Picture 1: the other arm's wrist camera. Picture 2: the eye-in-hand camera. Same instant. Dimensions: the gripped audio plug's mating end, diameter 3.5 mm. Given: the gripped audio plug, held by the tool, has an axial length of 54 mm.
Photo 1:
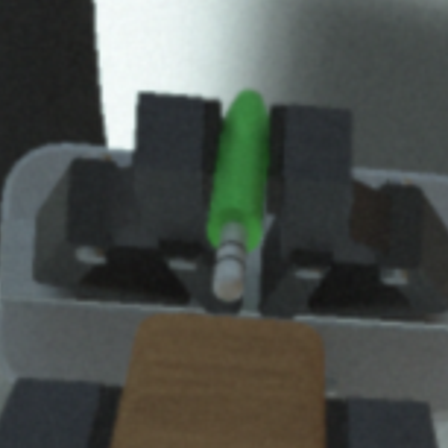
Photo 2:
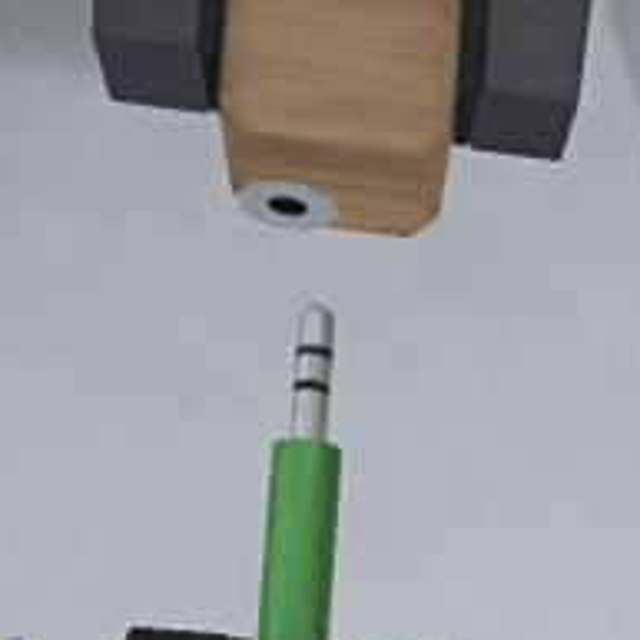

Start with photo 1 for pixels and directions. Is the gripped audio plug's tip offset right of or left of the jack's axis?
right
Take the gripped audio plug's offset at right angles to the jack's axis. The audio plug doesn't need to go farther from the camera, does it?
Yes, it does.
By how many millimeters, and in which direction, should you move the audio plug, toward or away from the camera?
2.5 mm away from the camera
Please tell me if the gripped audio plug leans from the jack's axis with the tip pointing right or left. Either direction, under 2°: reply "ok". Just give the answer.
ok
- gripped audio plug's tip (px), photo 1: (227, 290)
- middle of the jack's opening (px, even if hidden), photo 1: (190, 348)
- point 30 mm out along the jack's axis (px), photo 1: (210, 219)
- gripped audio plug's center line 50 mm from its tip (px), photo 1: (248, 113)
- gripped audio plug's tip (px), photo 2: (317, 310)
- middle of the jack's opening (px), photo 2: (287, 205)
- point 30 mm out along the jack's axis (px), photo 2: (263, 508)
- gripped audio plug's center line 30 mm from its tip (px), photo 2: (295, 611)
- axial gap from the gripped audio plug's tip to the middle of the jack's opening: 9.2 mm
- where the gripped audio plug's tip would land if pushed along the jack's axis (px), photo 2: (324, 221)
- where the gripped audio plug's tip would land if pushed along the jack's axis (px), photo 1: (222, 333)
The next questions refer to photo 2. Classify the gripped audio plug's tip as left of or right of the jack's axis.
right
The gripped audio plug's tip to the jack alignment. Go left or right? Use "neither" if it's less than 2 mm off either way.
left
